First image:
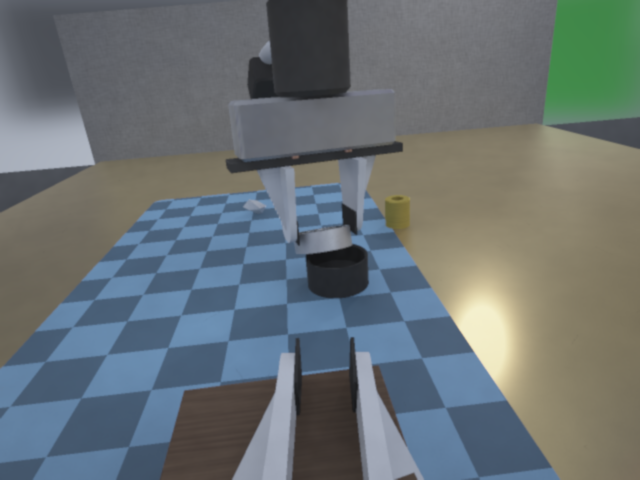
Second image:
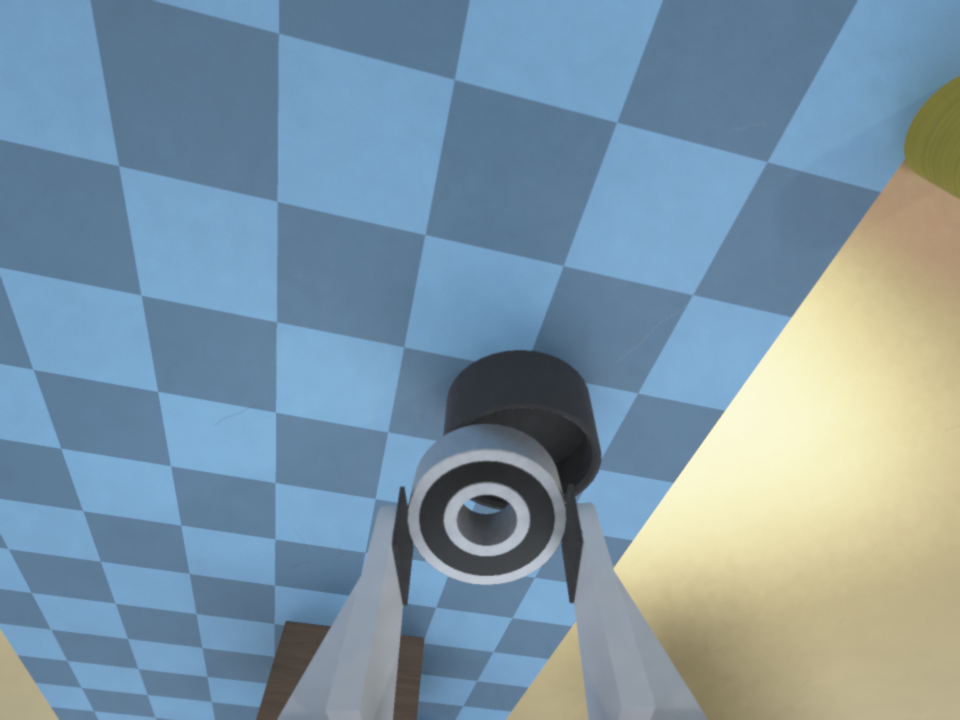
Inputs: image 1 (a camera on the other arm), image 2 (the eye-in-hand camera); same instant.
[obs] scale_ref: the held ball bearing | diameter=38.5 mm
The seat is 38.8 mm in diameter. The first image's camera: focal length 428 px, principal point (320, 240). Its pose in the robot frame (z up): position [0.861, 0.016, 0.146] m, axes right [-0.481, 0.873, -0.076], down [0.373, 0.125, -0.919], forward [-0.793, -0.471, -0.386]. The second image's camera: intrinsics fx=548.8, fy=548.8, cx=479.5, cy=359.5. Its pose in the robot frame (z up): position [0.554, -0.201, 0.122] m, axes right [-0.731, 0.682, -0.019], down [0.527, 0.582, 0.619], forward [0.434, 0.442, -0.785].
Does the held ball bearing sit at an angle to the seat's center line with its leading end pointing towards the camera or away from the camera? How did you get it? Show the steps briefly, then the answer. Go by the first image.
If it were straight, the held ball bearing would be seen about 66° from end-on
It's seen about 85° from end-on
Its back end leans 85 - 66 = 19° away from the camera, so its leading end points towards the camera
So: Towards
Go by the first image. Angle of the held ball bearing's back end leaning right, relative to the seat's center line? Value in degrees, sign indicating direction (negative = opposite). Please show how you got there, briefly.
Leading end at (324, 248)
10 mm back along its center line: (321, 234)
If it were straight, that would be at (323, 235)
The difference has a component of 1.2 px left
At about 1.5 px/mm, that's 1.2 / 1.5 = 0.8 mm
Its back end leans asin(0.8 / 10) = 5° that way, so its leading end points right
So: -5
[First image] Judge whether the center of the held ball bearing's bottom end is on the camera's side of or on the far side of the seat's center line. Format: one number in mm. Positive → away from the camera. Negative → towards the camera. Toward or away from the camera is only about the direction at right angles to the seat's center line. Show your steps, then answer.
The first image: leading end at (324, 248), seat at (336, 254)
The second image: leading end at (486, 490), seat at (520, 462)
Let g be the gap along the axis, d the offset away from the first image's camera, and s the offset to the right in the first image
s ≈ -8.1 mm
In the first image it looks 4.6 mm out along the axis: 0.91 g + 0.42 d + 0.01 s = 4.6
In the second image it looks 6.8 mm out along the axis: 0.75 g - 0.61 d + 0.25 s = 6.8
Solving: g = 7.5 mm, d = -5.2 mm
So: -5.2
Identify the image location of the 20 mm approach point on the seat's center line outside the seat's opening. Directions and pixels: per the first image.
(334, 228)
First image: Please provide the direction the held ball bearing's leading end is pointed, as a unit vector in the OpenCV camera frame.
[0.16, 0.99, 0.07]
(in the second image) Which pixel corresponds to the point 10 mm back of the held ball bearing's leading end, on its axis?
(486, 512)
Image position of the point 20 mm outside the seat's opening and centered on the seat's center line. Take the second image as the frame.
(524, 526)
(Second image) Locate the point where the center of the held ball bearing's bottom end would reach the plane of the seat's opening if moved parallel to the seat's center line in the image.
(486, 468)
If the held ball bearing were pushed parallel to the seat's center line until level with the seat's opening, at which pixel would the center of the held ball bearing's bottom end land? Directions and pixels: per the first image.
(324, 258)
